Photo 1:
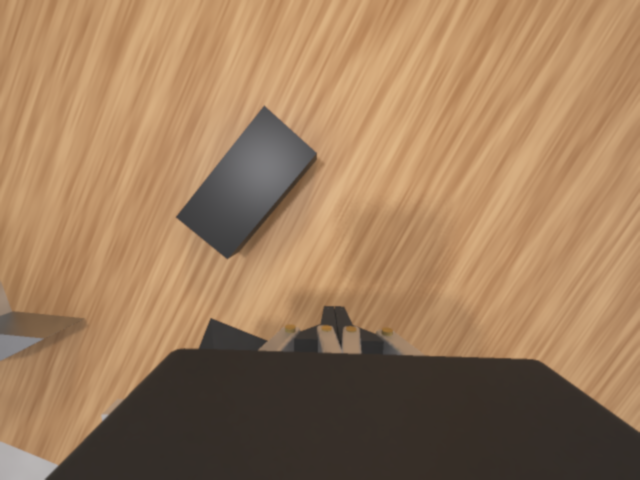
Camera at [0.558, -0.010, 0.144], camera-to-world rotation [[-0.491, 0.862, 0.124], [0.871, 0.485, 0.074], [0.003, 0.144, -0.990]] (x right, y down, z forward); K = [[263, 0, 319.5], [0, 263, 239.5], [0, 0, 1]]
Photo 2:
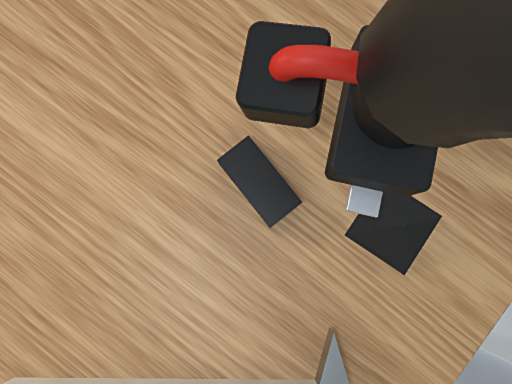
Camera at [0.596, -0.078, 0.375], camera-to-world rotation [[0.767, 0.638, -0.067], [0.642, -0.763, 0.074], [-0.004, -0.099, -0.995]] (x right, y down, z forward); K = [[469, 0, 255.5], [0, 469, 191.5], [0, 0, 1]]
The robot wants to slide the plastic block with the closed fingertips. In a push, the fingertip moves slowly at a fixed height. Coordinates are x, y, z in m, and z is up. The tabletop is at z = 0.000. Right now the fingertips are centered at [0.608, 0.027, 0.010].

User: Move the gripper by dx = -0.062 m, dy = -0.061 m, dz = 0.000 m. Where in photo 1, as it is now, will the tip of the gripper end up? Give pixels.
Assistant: [289, 155]

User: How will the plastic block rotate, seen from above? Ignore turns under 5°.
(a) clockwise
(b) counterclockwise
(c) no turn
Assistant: b

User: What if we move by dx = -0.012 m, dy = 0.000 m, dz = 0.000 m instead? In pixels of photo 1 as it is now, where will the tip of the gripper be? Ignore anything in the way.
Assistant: [344, 298]

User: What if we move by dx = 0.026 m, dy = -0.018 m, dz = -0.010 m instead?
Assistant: [284, 331]

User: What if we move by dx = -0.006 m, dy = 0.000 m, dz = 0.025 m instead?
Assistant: [343, 329]

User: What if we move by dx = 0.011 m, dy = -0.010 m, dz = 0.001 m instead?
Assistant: [307, 325]

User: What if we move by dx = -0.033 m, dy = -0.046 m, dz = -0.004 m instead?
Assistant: [288, 219]

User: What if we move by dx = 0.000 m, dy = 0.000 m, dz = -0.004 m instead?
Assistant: [333, 313]
